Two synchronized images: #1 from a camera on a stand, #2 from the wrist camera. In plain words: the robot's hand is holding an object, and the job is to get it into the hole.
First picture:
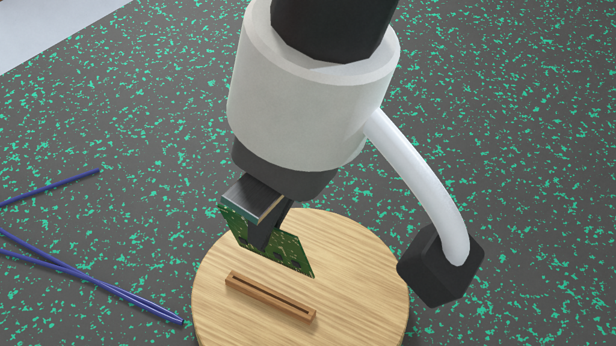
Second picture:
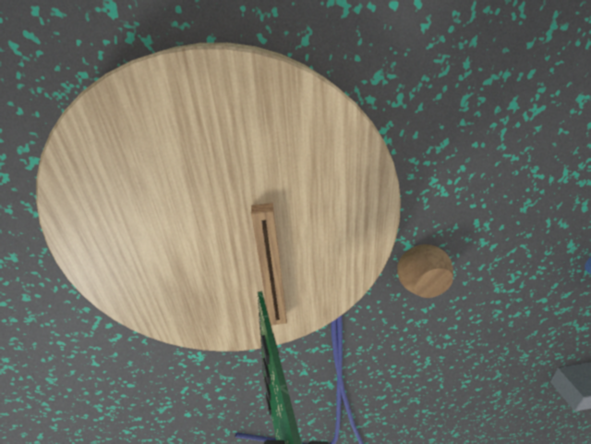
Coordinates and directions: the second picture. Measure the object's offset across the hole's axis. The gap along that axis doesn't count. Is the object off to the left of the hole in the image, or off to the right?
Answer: It's off to the left.
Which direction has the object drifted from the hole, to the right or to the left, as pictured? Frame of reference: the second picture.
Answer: It has drifted to the left.
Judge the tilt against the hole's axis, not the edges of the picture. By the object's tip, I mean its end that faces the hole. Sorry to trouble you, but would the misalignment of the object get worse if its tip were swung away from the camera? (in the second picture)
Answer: No
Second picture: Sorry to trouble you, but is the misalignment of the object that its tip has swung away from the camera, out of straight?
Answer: No
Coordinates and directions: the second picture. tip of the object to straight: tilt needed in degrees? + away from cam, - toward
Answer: +10°
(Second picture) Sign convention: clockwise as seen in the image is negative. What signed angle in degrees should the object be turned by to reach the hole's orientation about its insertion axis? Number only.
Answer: 4
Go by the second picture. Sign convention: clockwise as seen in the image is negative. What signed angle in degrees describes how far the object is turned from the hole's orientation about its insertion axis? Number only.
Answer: -4
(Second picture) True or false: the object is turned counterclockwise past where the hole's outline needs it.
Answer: False
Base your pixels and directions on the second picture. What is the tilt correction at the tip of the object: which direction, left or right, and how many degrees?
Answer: Right, 10°
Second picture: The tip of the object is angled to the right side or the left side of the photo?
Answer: It is angled to the left side.
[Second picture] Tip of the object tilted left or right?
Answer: Left
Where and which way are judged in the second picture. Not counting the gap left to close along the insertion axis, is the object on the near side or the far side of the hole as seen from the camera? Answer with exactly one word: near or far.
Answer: near
